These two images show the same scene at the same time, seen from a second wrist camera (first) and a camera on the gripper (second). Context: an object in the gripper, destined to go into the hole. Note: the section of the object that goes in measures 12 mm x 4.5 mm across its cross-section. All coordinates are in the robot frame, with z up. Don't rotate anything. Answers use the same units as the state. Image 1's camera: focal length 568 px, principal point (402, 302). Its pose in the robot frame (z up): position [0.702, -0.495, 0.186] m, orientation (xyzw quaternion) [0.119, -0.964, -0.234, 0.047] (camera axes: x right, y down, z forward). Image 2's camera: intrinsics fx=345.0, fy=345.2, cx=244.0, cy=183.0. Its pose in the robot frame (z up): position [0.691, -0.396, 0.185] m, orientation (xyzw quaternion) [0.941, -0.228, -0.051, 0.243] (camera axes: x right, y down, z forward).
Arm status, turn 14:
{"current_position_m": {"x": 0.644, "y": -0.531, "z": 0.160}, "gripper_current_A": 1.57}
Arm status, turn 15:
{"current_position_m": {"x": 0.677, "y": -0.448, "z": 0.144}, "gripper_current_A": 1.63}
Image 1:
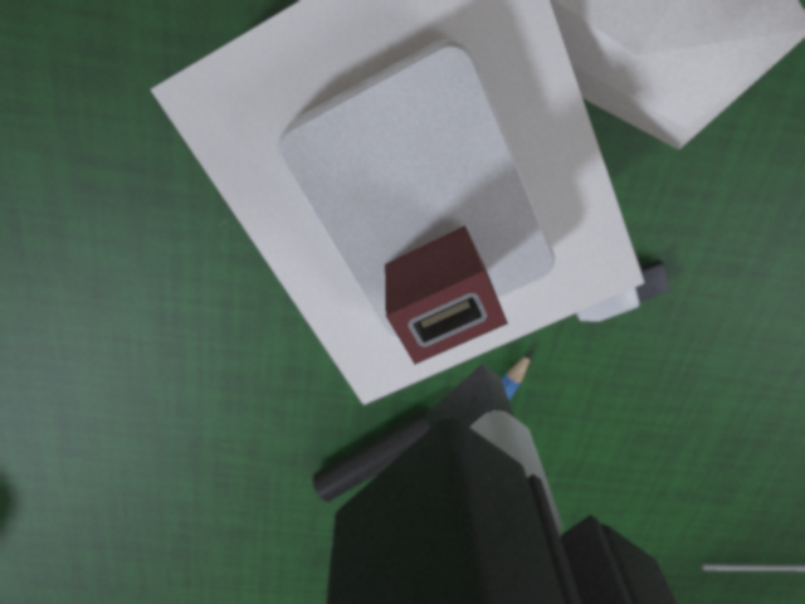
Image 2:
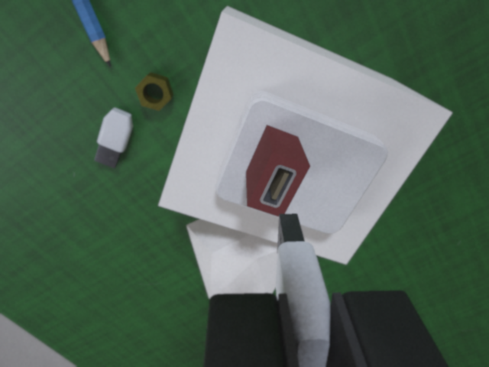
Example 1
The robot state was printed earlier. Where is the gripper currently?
{"x": 0.677, "y": -0.448, "z": 0.144}

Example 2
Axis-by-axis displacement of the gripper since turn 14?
{"x": 0.033, "y": 0.083, "z": -0.016}
